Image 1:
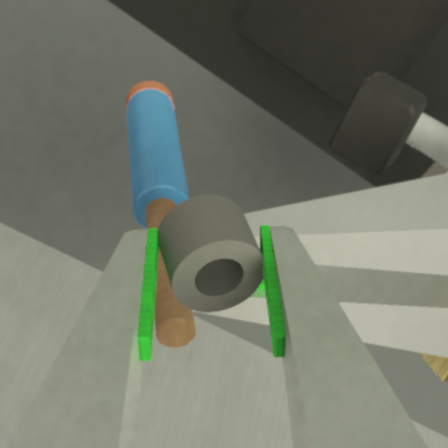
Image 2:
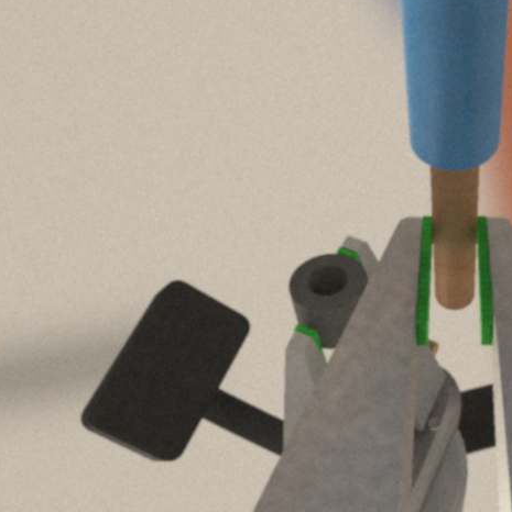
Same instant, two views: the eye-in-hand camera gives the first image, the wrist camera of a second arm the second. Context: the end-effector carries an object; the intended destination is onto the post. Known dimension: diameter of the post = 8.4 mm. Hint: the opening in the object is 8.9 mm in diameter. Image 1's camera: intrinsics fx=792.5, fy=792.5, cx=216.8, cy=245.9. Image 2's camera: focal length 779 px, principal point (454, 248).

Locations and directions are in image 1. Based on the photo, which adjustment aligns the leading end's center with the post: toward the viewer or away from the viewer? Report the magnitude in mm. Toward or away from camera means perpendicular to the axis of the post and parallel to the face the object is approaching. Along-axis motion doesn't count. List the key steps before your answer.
Image 1: leading end at (201, 230), post at (176, 334)
Image 2: leading end at (327, 280), post at (454, 294)
Let g be the gap along the axis, d the offset away from image 1's camera, and s the offset to the right in image 1
s ≈ 7.9 mm
In image 1 it looks -18.8 mm out along the axis: 0.68 g + 0.73 d - 0.03 s = -18.8
In image 2 it looks -27.6 mm across the axis (right is positive): 0.9 d - 0.44 s = -27.6
Solving: g = 1.5 mm, d = -26.8 mm
Final answer: 26.8 mm away
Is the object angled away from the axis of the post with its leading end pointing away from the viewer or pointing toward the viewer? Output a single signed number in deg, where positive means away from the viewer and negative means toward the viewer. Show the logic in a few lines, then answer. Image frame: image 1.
Leading end at (201, 230)
10 mm back along its center line: (214, 265)
If it were straight, that would be at (207, 262)
The difference has a component of 4.3 px away from the viewer
At about 4.41 px/mm, that's 4.3 / 4.41 = 1.0 mm
Its back end leans asin(1.0 / 10) = 6° that way, so its leading end points toward the viewer
Final answer: -6
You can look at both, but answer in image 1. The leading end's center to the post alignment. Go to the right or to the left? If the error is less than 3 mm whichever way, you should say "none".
left
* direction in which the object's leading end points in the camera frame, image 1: [-0.25, -0.64, 0.72]
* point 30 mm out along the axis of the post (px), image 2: (454, 361)
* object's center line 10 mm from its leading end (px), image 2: (334, 310)
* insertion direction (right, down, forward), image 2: [0.00, -0.59, -0.81]
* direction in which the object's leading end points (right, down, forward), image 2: [-0.03, -0.71, -0.71]
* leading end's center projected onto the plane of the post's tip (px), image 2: (326, 276)
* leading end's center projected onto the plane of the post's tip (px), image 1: (200, 225)
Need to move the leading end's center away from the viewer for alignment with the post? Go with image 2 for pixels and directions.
no
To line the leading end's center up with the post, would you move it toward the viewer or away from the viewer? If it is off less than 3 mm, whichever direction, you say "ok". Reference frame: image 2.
toward
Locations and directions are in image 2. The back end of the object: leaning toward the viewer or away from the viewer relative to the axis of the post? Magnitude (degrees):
9° toward
